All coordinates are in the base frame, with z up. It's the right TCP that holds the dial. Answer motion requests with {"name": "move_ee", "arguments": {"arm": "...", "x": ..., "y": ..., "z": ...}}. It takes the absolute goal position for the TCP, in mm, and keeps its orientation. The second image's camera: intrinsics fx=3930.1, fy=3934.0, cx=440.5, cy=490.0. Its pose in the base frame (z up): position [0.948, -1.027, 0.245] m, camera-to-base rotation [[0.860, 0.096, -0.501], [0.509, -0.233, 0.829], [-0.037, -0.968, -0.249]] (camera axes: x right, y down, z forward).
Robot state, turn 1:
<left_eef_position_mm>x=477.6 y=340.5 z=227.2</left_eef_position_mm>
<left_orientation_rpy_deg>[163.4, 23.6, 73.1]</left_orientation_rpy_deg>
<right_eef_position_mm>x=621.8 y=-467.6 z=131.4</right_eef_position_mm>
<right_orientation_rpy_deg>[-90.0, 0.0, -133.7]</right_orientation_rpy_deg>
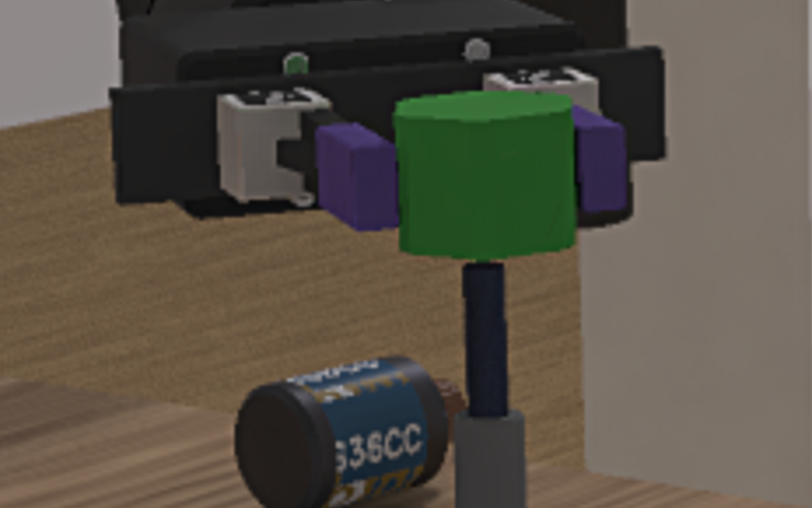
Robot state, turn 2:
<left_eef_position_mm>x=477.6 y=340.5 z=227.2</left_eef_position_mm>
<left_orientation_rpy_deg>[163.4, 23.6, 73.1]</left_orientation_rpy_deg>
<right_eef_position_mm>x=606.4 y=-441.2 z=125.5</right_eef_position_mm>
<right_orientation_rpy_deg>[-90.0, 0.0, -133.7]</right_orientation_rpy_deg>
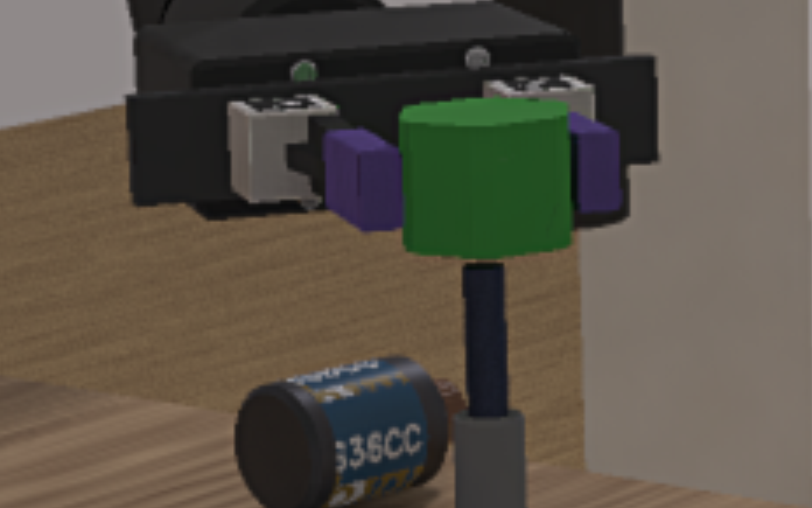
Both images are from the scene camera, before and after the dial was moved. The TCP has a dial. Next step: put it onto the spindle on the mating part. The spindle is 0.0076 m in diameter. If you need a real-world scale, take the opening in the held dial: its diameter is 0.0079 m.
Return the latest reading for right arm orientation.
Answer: [-90.0, 0.0, -133.7]
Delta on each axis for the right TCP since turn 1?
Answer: x=-15.4 y=26.4 z=-5.9
